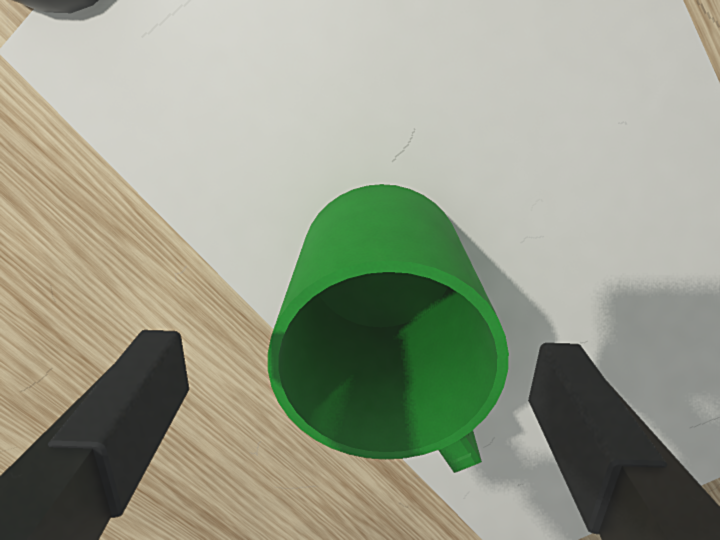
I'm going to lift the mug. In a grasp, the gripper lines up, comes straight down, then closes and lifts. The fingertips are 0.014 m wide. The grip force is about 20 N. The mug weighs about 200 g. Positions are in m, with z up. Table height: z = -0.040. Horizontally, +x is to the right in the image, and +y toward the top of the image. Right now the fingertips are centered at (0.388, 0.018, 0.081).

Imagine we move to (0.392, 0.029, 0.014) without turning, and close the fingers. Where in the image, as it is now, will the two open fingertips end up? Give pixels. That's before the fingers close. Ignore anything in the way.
(262, 216) and (487, 223)

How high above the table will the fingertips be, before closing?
0.054 m

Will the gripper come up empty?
Yes.

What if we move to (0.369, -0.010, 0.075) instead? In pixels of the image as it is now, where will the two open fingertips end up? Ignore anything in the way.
(134, 437) and (431, 447)

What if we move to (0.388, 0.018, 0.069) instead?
(204, 331) and (517, 341)
